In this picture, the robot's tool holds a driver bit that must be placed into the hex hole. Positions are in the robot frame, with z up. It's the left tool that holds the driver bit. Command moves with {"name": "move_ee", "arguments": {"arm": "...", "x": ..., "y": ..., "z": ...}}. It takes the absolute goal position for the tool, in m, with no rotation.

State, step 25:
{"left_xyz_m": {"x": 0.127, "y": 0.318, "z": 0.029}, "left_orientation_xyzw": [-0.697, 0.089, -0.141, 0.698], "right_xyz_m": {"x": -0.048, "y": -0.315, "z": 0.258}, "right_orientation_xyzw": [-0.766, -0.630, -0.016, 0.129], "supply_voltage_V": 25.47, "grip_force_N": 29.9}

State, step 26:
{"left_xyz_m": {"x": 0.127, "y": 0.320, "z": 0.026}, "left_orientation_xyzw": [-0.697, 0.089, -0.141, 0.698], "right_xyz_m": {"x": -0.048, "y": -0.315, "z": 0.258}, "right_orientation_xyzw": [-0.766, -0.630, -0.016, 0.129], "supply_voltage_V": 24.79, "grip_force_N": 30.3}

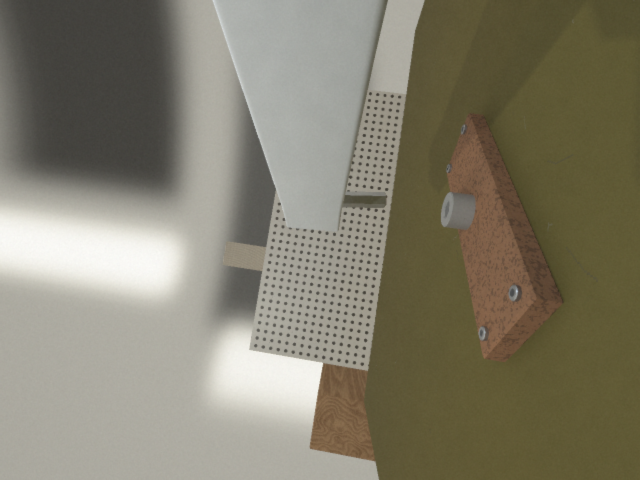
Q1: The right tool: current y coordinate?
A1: -0.315
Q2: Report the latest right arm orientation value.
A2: [-0.766, -0.630, -0.016, 0.129]
